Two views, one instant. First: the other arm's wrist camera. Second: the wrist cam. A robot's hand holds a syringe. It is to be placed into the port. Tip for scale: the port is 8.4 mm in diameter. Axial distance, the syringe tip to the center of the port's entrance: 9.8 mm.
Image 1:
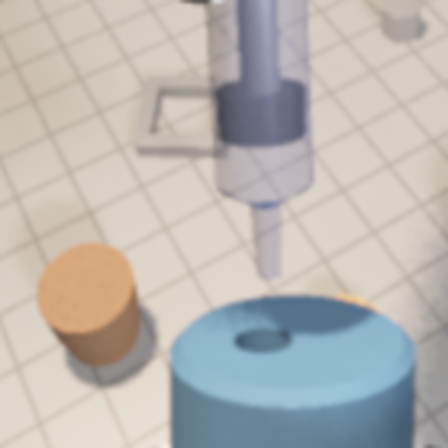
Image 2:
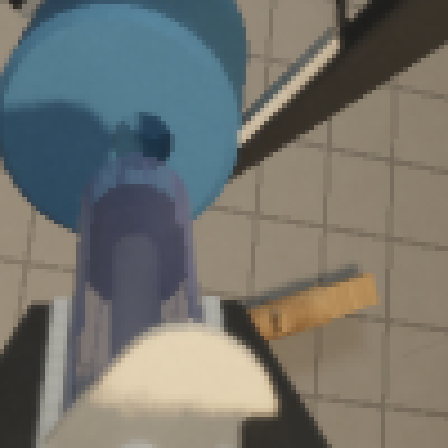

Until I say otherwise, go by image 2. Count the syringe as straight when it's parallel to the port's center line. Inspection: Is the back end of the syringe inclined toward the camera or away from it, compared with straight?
The back end is inclined 6° toward the camera.
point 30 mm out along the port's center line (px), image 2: (113, 256)
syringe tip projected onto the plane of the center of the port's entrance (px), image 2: (143, 132)
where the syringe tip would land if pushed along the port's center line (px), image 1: (269, 343)
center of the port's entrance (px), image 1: (263, 340)
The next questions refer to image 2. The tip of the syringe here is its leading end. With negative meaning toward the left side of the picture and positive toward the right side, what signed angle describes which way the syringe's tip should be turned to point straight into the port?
+6°
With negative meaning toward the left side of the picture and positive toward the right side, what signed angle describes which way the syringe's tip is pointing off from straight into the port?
-6°
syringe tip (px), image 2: (134, 165)
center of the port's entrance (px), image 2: (142, 142)
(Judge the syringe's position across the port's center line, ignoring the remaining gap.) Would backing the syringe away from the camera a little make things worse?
No
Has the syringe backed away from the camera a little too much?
No
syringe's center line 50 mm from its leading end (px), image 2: (136, 371)
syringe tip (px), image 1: (269, 274)
